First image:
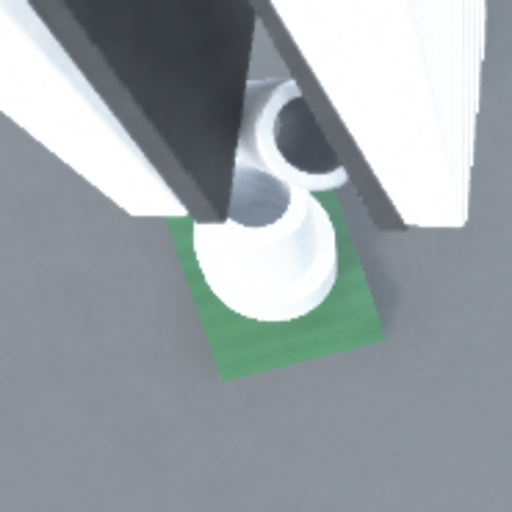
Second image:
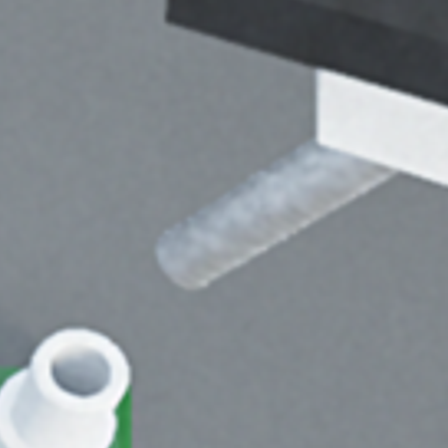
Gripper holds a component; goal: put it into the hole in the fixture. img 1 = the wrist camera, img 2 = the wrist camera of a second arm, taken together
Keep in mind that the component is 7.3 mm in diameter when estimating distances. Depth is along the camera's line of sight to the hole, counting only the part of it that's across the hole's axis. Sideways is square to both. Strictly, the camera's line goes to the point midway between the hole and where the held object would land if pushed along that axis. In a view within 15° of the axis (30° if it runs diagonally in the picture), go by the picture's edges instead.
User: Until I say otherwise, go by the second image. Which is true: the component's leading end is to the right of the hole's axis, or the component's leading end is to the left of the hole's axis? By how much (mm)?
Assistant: 3.7 mm right

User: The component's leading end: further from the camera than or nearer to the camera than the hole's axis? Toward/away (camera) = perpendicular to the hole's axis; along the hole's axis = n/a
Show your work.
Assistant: The second image: tip at (182, 259), hole at (80, 369)
The first image: tip at (250, 121), hole at (252, 191)
Let g be the gap along the axis, d the offset away from the second image's camera, and s the offset to the right in the second image
s ≈ 3.7 mm
In the second image it looks 15.9 mm out along the axis: 0.48 g + 0.87 d - 0.01 s = 15.9
In the first image it looks 6.0 mm out along the axis: 0.37 g - 0.34 d - 0.86 s = 6.0
Solving: g = 27.6 mm, d = 3.1 mm
Final answer: Further

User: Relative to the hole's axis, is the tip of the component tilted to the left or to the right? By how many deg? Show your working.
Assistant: Tip at (182, 259)
20 mm back along its center line: (323, 174)
If it were straight, that would be at (241, 163)
The difference has a component of 77.7 px to the right
At about 10.37 px/mm, that's 77.7 / 10.37 = 7.5 mm
Its back end leans asin(7.5 / 20) = 22° that way, so its tip points to the left
Final answer: 22° left
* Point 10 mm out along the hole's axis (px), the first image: (242, 154)
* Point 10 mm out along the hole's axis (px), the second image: (100, 334)
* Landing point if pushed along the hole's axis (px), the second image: (118, 365)
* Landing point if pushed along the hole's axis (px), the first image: (276, 229)

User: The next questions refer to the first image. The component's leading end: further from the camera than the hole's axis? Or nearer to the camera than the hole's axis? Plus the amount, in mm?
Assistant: 4.5 mm nearer

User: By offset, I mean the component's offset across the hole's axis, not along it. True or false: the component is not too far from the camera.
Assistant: True
